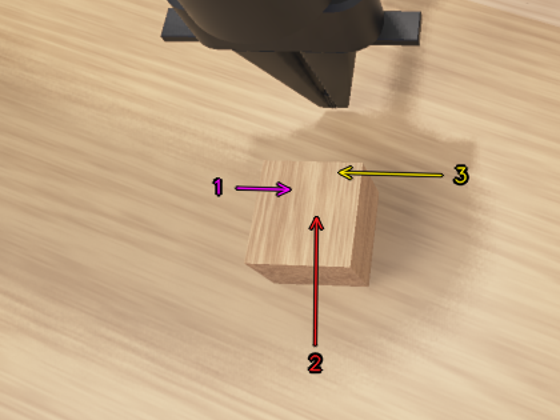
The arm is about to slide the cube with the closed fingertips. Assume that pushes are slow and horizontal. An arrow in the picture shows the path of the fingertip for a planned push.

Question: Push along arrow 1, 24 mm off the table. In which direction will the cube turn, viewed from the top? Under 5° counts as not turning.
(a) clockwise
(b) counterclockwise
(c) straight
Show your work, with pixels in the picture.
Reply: The push goes from [237, 188] to [288, 189].
In the picture, it goes mostly right.
The center of mass is at [317, 225].
The push's line passes above the center of mass.
Pushing right, above the center of mass, turns it clockwise.
Answer: a
